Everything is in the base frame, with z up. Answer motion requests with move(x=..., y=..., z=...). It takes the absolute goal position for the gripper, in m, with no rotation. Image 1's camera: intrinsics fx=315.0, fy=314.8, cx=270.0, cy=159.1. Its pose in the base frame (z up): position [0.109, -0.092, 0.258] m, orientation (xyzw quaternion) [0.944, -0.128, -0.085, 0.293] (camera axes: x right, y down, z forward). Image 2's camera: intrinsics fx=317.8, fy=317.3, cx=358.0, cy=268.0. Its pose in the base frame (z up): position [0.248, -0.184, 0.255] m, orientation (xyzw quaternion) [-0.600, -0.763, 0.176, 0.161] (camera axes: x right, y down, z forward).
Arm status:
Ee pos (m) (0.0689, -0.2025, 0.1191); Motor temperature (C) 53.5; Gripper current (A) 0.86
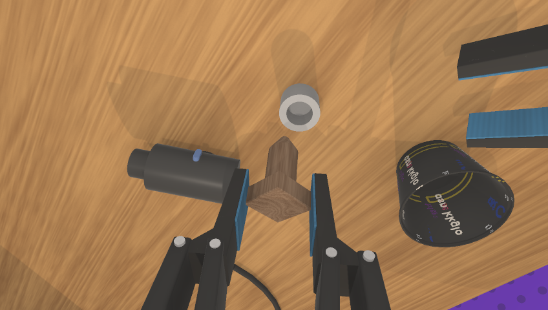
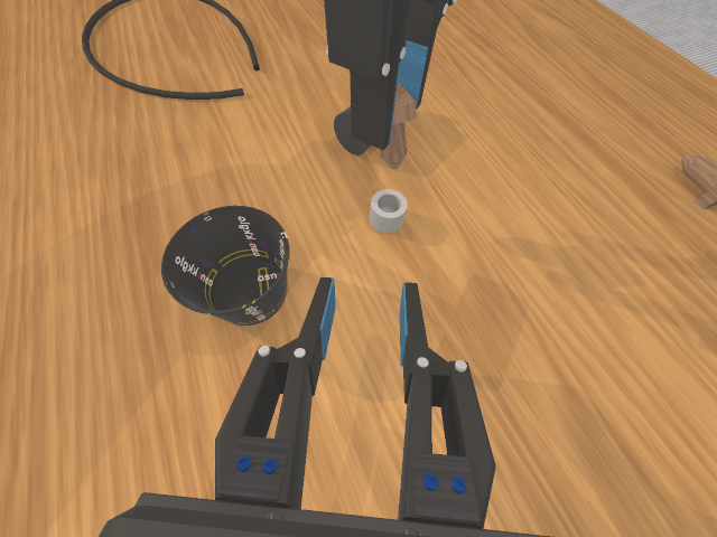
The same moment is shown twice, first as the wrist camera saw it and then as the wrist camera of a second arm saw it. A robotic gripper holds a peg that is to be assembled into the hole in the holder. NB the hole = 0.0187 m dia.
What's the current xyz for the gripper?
(0.0689, -0.2025, 0.1191)

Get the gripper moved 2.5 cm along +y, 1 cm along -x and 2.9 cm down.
move(x=0.0589, y=-0.1775, z=0.0901)
